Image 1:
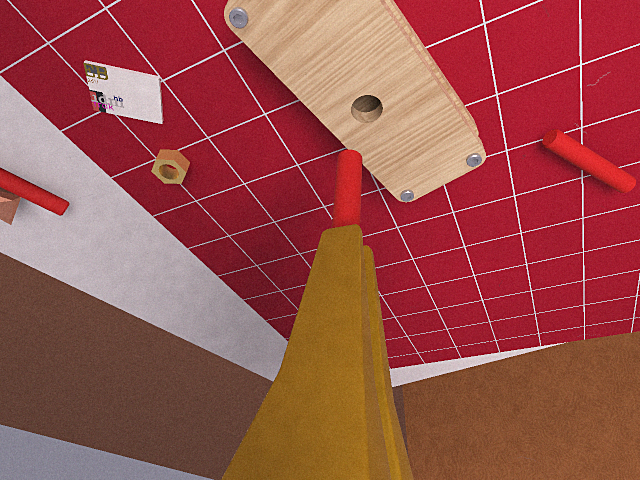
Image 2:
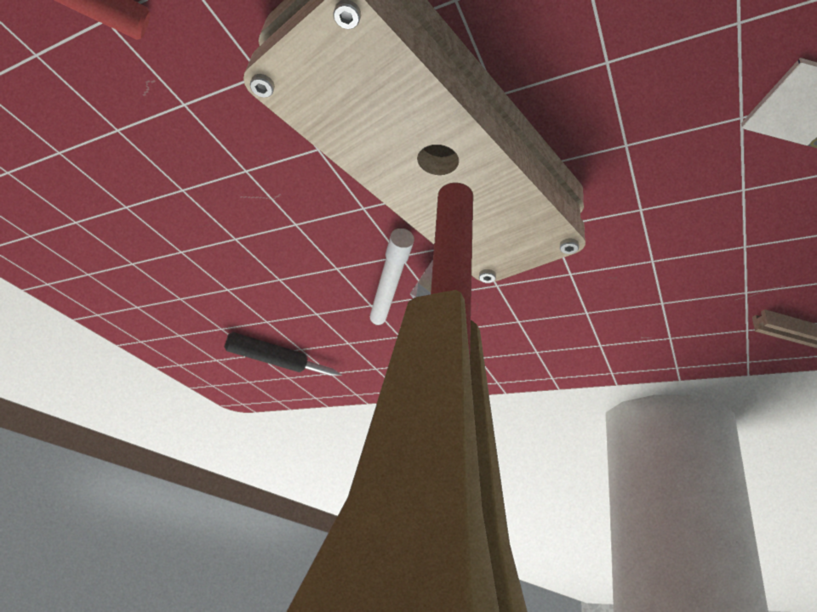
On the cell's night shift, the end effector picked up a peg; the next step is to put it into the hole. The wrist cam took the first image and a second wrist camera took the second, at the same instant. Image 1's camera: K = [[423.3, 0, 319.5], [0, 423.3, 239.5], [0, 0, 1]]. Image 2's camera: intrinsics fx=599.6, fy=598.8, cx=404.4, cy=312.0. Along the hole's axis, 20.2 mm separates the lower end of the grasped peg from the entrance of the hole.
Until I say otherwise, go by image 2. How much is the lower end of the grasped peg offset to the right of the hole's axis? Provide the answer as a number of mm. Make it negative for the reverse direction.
6.1
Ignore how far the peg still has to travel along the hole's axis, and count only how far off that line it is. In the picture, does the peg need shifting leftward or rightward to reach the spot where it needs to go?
It needs shifting leftward.
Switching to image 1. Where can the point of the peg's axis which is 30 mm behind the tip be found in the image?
(346, 217)
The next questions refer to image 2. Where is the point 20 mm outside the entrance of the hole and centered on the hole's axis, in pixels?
(431, 211)
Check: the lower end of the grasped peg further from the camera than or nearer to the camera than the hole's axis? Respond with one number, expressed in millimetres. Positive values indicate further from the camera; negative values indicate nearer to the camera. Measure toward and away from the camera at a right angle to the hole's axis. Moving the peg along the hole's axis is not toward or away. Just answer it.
-8.6
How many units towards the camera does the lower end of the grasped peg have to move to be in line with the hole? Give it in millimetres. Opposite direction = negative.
-8.6
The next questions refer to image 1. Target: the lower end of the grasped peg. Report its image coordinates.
(349, 157)
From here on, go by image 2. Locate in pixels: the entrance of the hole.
(438, 160)
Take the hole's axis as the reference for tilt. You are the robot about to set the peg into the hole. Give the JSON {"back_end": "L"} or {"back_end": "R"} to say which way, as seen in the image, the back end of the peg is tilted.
{"back_end": "R"}
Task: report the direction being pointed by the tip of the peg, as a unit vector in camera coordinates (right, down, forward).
[0.08, -0.81, 0.58]
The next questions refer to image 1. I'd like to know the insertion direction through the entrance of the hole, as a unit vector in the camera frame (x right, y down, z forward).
[0.04, -0.76, 0.65]
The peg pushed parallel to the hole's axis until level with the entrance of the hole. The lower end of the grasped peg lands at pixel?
(349, 126)
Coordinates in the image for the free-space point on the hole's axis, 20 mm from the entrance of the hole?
(368, 139)
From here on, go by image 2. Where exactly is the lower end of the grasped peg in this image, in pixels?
(455, 193)
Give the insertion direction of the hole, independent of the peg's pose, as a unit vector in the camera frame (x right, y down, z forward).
[0.12, -0.85, 0.51]
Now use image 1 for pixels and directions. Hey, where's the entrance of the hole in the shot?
(366, 109)
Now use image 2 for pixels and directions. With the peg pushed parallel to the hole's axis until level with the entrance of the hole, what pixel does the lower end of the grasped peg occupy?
(461, 140)
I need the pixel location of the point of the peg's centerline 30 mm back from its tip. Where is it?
(451, 279)
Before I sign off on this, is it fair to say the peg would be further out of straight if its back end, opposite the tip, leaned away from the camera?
No
